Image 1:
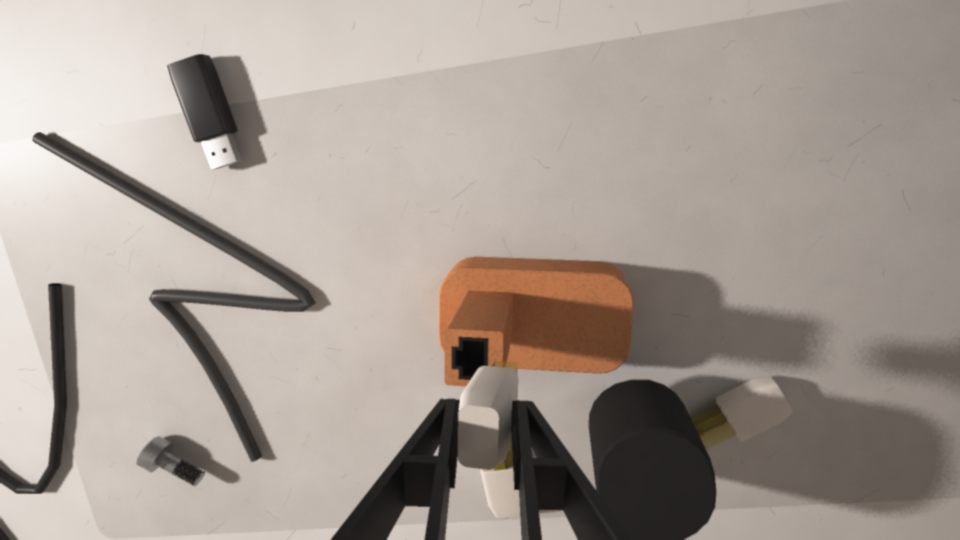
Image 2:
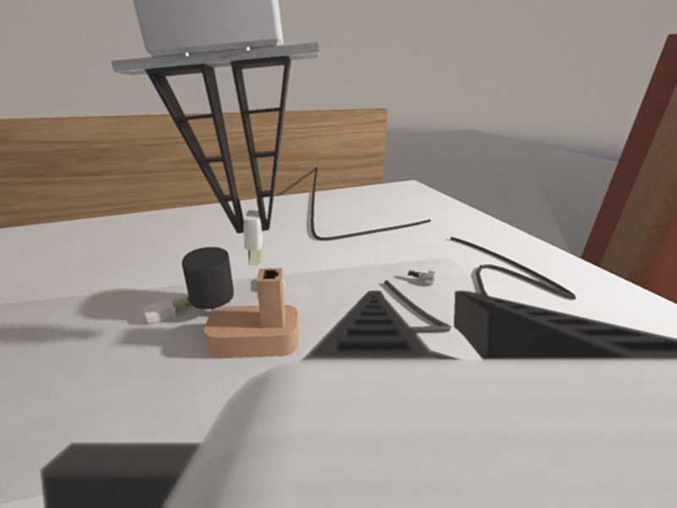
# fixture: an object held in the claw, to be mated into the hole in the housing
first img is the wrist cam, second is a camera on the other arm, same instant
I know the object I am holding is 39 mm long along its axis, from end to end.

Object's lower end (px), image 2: (253, 261)
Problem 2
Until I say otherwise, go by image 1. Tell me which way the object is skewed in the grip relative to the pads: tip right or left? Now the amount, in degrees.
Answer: Right, 11°
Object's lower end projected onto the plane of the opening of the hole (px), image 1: (508, 365)
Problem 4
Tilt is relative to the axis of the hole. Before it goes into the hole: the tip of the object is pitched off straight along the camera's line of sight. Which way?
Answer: Away from the lens
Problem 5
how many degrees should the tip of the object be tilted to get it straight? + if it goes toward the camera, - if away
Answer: +4°
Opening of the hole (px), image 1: (473, 358)
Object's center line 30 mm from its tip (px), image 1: (485, 422)
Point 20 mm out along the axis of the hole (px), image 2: (267, 251)
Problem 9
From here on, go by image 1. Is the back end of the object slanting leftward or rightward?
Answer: It slants leftward.
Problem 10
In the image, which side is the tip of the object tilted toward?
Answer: Right
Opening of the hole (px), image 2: (269, 274)
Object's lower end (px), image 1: (505, 380)
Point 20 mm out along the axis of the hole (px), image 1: (463, 386)
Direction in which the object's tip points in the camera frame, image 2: [-0.11, 0.84, 0.54]
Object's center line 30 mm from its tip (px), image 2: (253, 226)
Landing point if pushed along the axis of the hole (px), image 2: (255, 273)
